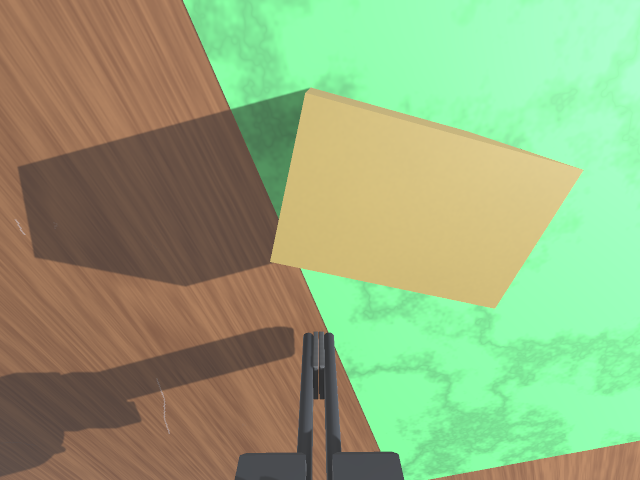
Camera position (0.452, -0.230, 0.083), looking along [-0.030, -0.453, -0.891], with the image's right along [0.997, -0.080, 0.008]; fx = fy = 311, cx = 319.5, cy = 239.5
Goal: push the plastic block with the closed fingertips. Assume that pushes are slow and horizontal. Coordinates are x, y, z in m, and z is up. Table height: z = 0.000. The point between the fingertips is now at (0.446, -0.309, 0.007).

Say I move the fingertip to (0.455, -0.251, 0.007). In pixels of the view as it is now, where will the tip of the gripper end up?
(336, 171)

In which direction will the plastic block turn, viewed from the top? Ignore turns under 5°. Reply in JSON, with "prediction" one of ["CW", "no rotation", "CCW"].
{"prediction": "CW"}

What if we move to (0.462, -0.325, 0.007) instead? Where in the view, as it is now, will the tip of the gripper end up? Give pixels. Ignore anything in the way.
(368, 378)
